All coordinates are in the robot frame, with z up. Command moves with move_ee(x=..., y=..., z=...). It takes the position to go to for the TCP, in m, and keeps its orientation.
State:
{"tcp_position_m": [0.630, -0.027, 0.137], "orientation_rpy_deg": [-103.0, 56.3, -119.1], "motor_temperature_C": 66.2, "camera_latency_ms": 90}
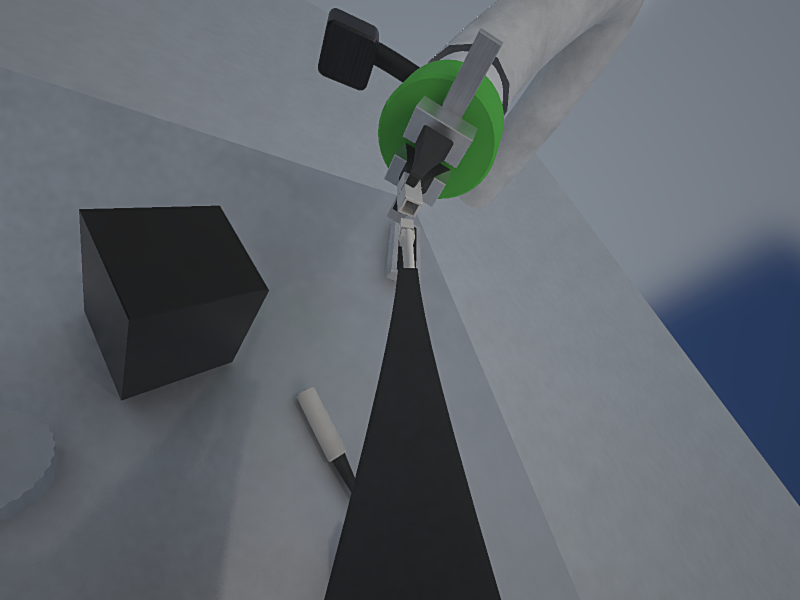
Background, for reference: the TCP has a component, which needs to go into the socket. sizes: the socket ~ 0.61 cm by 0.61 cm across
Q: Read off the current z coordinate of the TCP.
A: 0.137
